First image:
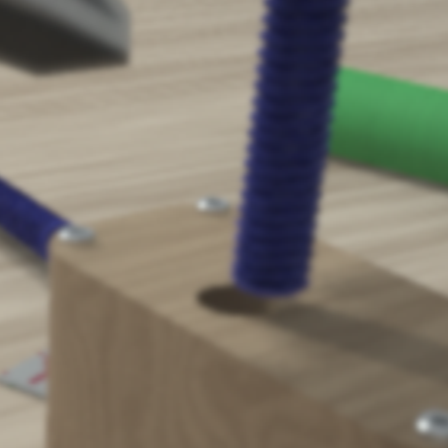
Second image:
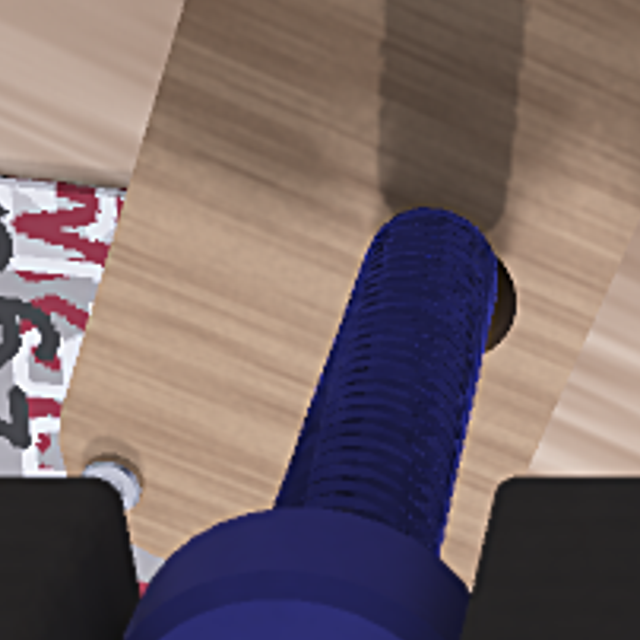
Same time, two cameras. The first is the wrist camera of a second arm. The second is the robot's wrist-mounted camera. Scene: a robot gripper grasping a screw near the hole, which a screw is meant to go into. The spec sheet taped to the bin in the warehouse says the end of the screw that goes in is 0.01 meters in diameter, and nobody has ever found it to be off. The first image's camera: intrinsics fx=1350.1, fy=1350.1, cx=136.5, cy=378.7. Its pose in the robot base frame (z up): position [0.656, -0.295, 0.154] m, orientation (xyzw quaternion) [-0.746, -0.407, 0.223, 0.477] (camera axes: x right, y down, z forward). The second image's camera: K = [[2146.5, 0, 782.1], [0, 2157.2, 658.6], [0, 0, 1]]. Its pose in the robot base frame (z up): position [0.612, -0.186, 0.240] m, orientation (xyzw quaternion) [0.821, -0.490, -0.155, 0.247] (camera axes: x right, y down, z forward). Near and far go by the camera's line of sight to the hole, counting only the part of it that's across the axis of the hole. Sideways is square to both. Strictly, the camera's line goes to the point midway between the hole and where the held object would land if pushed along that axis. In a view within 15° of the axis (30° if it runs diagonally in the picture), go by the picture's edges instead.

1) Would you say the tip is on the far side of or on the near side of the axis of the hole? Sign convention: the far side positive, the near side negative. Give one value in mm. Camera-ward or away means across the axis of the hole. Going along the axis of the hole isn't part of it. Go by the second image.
-3
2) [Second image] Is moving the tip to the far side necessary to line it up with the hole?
yes
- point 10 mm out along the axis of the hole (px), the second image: (428, 355)
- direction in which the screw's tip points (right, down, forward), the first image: [-0.07, 0.86, 0.50]
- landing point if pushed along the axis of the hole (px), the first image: (266, 306)
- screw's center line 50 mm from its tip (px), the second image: (334, 610)
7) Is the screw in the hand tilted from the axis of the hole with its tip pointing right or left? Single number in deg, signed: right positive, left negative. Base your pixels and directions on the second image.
-1
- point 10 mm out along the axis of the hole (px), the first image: (244, 224)
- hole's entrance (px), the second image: (447, 297)
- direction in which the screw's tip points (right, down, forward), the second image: [-0.03, -0.52, 0.85]
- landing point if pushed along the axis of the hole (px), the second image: (439, 250)
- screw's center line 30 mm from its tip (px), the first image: (301, 37)
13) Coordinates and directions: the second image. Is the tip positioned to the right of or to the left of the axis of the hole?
left
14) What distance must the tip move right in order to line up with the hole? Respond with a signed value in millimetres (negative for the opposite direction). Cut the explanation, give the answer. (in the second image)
2
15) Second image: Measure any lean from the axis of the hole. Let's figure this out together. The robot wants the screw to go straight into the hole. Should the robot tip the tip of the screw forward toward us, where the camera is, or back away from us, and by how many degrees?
Forward toward us, 3 degrees.
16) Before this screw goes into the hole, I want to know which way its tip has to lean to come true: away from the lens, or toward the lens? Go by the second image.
Toward the lens
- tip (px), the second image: (433, 268)
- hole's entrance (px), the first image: (237, 300)
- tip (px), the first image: (269, 281)
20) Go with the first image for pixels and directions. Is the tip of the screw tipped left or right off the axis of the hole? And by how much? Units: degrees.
left, 1 degree
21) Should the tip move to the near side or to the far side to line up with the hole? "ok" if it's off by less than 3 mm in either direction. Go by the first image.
ok
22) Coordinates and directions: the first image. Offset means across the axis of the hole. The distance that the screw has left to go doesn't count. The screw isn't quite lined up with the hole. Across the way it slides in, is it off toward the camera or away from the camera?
toward
